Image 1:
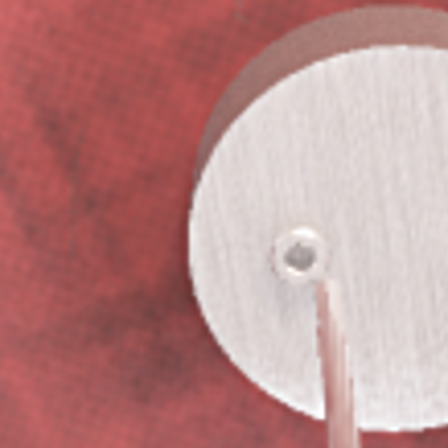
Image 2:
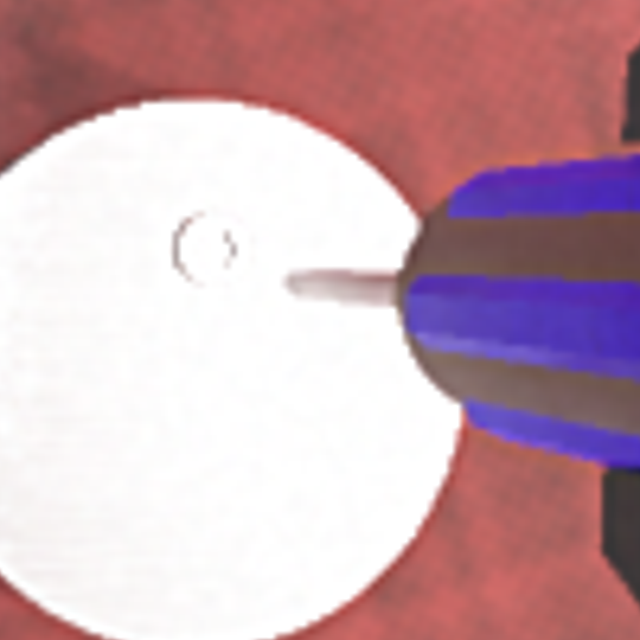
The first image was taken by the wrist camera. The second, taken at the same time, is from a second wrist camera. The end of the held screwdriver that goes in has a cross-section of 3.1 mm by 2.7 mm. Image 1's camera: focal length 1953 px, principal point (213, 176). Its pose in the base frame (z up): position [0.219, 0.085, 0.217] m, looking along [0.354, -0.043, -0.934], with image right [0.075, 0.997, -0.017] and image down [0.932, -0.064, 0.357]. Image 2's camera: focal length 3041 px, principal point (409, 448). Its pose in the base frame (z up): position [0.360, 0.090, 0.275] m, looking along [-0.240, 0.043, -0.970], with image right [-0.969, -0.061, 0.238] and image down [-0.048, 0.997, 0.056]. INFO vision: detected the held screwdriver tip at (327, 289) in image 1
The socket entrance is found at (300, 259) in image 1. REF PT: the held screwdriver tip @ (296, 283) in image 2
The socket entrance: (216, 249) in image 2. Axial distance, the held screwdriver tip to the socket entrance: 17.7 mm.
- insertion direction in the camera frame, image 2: [-0.24, -0.06, 0.97]
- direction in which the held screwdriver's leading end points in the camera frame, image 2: [-0.21, -0.06, 0.98]
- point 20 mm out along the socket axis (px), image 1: (304, 331)

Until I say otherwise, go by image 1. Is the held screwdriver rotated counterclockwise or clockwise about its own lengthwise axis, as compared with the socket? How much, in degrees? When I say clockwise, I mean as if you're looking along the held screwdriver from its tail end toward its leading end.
Hard to tell from this view: probably between 34° clockwise and 6° counterclockwise. A closer look or another angle would help.

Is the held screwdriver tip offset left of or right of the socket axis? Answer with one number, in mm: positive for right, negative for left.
+2.8

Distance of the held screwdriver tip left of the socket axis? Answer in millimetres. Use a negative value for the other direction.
-2.8
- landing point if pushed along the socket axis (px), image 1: (321, 228)
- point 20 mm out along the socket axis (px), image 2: (258, 247)
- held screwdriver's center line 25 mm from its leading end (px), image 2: (352, 287)

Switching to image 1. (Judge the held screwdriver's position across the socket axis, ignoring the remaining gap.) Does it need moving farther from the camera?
Yes.

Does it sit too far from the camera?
No.
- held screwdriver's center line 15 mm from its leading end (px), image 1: (334, 352)
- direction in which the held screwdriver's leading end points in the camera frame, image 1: [0.01, -0.38, 0.92]
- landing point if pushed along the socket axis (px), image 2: (256, 282)

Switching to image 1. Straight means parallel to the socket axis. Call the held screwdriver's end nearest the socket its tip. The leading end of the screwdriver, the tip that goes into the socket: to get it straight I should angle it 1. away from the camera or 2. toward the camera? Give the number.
1

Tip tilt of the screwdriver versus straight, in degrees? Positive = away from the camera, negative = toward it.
-2°
